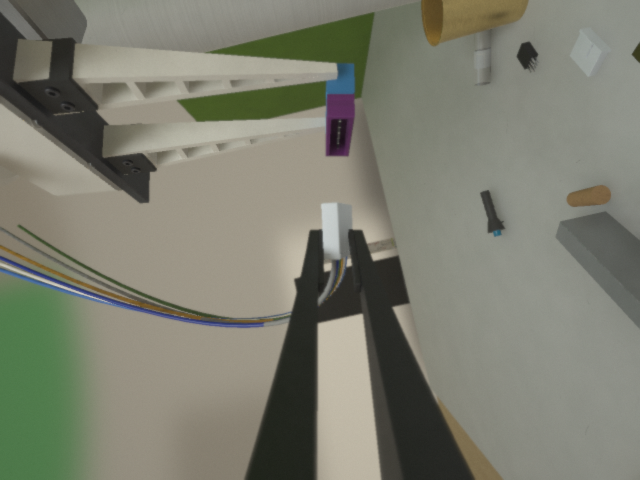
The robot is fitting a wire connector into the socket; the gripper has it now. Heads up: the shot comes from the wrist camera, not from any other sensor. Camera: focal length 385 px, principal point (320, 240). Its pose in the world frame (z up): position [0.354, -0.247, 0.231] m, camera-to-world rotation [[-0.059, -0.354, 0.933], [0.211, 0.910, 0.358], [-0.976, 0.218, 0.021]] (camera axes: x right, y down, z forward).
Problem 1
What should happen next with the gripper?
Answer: Tilt the wire connector's rear end 2° to the left and 18° toward the viewer, pivoting on its leading end. Turn it 16° clockwise, as seen from its rear end. Move the wire connector 0.6 mm to the right and 11.4 mm toward the viewer. Then slide it straight in.
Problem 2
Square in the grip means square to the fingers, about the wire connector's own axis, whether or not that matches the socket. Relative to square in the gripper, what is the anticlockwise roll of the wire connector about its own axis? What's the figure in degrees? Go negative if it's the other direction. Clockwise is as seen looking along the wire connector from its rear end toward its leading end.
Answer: 16
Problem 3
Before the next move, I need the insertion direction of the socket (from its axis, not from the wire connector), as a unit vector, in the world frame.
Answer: [0.58, -0.78, -0.21]
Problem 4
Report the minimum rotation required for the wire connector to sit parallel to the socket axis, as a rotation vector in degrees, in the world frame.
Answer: [4, -2, 17]
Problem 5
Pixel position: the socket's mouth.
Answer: (338, 138)
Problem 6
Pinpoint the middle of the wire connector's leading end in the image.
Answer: (337, 204)
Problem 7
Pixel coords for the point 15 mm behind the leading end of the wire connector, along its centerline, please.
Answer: (339, 239)
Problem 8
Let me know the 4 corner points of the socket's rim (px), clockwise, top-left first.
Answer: (330, 119), (350, 119), (345, 155), (329, 155)
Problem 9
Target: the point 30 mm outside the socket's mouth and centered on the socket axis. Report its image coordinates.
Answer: (339, 208)
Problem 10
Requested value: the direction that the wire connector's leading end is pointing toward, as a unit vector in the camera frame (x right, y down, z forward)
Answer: [-0.05, -1.00, -0.04]
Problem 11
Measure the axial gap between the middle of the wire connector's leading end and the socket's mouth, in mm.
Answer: 24.1 mm
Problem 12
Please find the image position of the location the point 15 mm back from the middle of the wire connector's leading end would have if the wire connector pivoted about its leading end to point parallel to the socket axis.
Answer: (337, 238)
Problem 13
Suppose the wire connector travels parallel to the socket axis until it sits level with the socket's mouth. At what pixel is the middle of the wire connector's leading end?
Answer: (337, 152)
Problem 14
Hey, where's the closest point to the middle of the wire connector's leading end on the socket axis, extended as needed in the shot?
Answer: (339, 194)
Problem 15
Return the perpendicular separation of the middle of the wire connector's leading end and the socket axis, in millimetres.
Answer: 11.4 mm
